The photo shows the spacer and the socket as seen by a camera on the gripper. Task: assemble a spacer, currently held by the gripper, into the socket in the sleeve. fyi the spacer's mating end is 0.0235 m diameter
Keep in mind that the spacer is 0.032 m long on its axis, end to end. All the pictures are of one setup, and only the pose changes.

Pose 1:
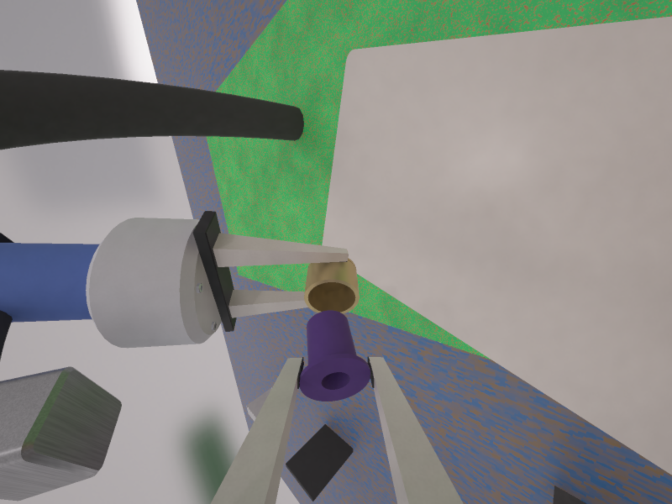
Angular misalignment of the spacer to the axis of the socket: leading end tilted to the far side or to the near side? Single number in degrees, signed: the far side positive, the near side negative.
9

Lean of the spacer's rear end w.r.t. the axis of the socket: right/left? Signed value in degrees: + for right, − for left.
8

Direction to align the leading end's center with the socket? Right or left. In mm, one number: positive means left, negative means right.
-2.2

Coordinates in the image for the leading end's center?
[327, 326]

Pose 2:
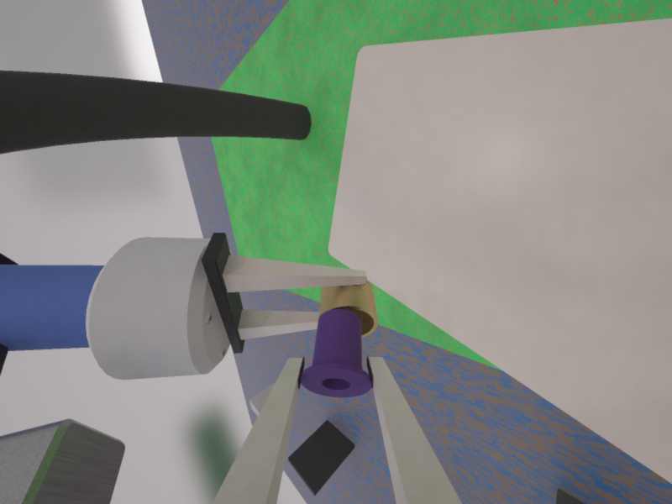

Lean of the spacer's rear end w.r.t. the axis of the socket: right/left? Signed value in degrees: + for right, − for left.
-3

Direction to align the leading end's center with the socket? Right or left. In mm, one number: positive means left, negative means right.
-4.9

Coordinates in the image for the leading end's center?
[339, 322]

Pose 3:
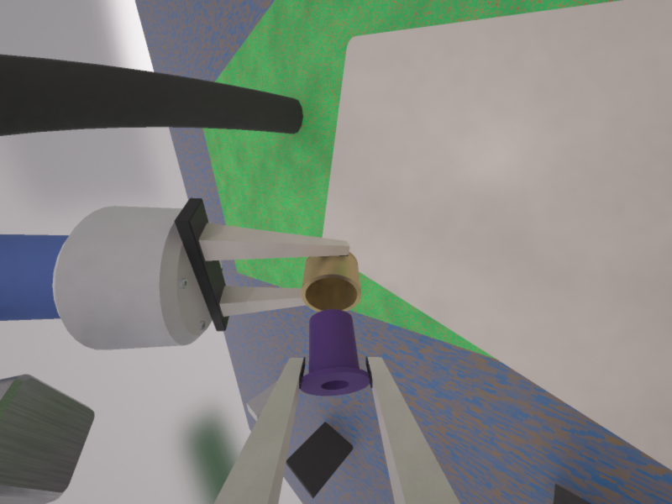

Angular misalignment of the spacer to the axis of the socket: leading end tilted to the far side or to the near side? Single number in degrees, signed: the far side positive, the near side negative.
-5

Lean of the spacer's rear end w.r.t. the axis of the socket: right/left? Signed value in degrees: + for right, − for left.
4

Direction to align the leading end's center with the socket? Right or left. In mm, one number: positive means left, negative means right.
-0.1

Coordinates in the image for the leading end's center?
[330, 321]

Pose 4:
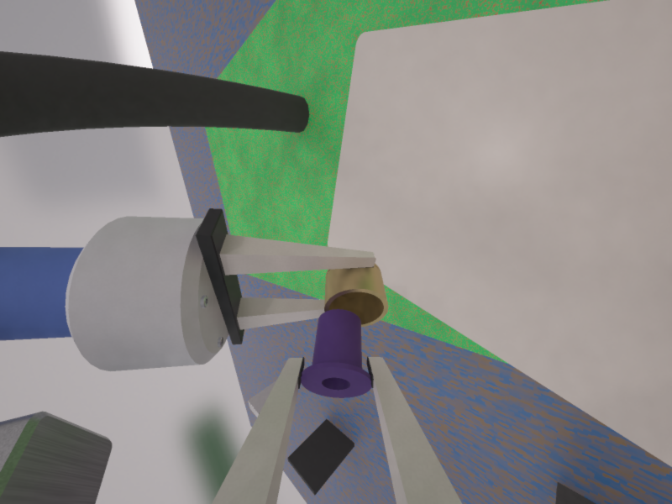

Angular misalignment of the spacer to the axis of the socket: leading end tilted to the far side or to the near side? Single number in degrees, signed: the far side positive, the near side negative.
1

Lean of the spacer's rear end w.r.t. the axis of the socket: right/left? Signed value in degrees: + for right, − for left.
-4

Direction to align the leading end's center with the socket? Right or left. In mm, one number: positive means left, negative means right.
-9.4

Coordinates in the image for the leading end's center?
[339, 322]

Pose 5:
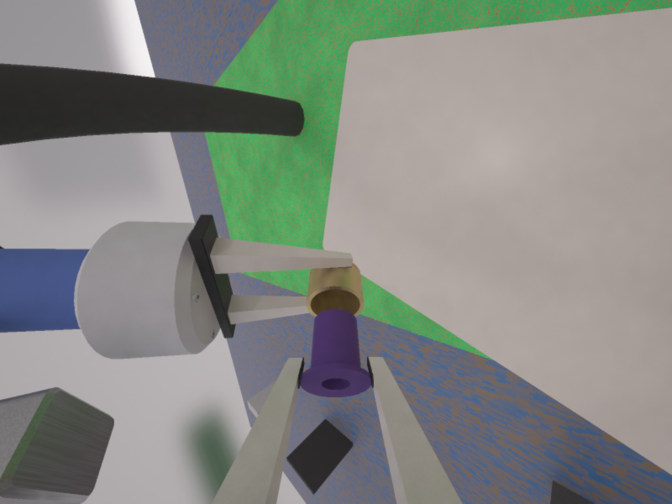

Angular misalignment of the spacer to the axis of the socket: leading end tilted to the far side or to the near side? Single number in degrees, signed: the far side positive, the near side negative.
0

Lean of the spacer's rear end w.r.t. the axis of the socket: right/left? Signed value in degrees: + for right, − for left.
0

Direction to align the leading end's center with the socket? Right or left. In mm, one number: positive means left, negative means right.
0.0

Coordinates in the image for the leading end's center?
[335, 322]

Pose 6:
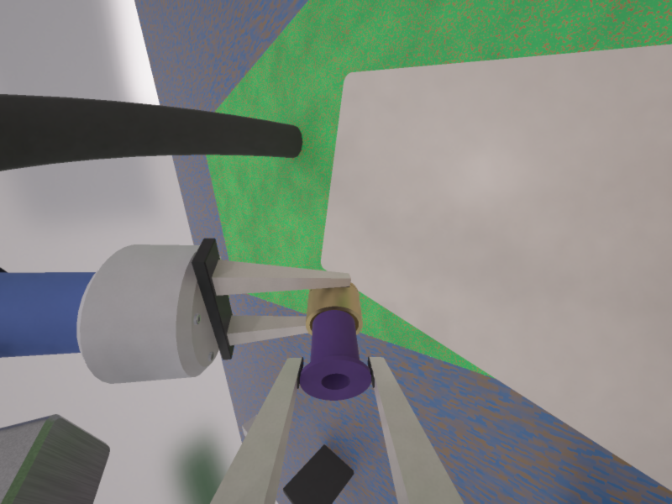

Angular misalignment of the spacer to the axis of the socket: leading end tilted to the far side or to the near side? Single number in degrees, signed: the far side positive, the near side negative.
4

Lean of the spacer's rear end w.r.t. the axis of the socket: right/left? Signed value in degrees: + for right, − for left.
1

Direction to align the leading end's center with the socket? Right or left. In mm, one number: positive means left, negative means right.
-0.3

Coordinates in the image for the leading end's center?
[333, 325]

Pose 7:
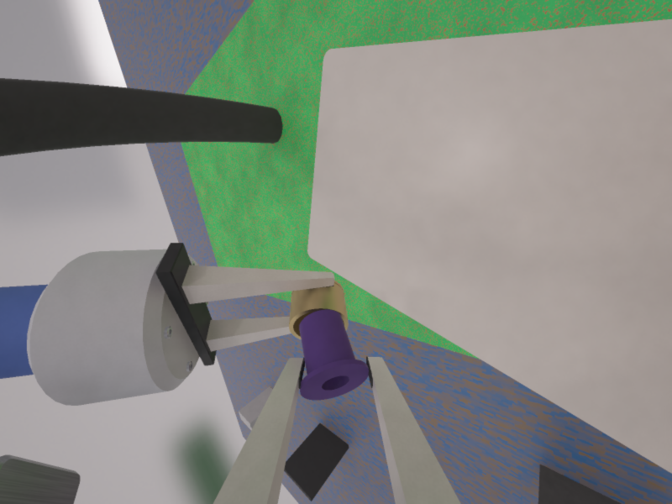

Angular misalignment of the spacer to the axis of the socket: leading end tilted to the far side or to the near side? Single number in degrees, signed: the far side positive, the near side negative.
1

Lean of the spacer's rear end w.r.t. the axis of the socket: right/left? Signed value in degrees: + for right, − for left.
10

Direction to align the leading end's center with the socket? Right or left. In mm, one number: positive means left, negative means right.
1.1

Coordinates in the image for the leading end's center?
[320, 323]

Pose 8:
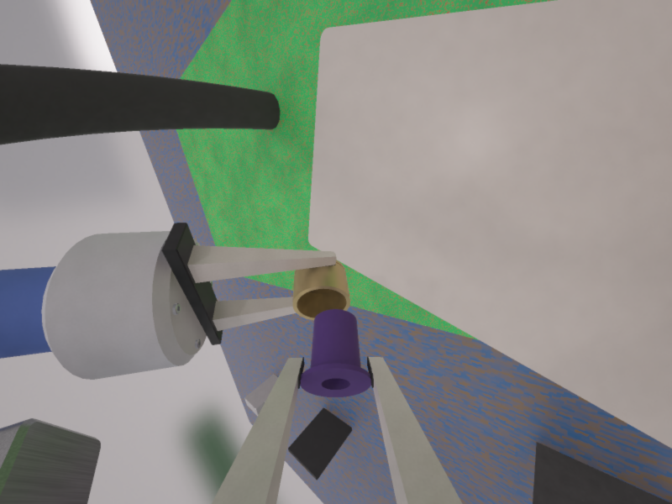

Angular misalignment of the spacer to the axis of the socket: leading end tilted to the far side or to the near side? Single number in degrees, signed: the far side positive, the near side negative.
2

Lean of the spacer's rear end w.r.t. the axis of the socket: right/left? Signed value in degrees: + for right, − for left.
-5

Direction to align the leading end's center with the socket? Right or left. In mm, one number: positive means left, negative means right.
6.8

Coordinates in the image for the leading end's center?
[335, 322]
